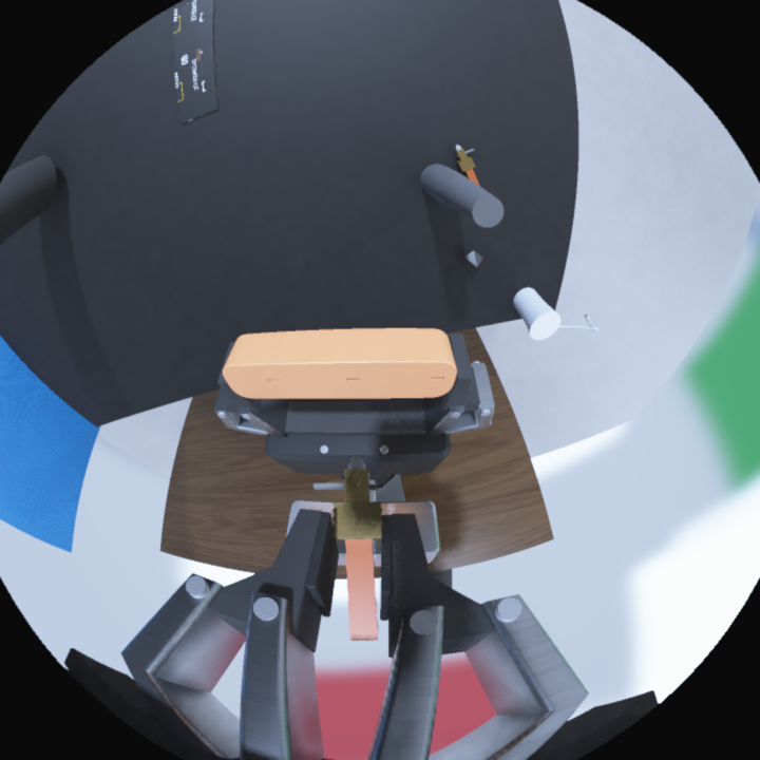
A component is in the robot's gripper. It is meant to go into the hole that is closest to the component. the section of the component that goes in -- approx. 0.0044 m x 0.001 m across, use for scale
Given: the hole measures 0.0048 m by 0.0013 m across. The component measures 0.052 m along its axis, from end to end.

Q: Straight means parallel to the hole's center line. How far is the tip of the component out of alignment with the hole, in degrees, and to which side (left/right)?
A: 3 degrees, left
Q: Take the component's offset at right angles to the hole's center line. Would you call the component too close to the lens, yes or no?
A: No
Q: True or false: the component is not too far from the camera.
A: False
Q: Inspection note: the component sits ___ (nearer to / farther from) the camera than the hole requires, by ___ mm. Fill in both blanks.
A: Farther from, 2.6 mm
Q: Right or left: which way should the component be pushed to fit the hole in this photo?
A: It should be pushed to the left.
